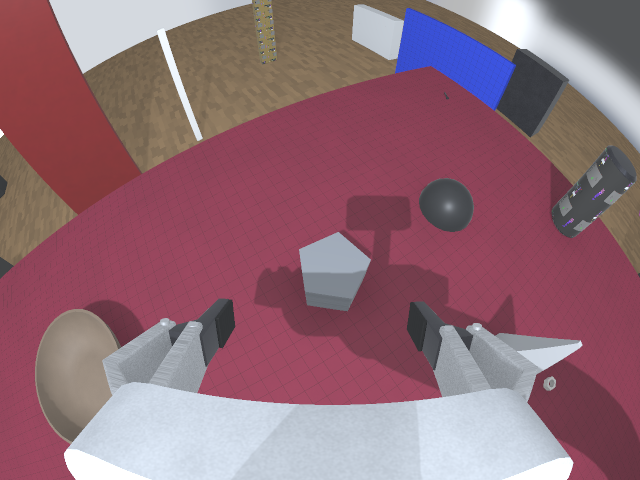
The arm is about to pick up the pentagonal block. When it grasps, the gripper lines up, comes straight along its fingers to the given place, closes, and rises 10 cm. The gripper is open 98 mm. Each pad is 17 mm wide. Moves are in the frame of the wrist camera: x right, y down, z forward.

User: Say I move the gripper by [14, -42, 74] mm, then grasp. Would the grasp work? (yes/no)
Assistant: no

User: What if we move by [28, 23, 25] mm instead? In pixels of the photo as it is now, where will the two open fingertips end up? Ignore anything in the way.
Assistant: [289, 339] and [434, 336]

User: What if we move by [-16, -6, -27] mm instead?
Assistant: [187, 312] and [392, 319]
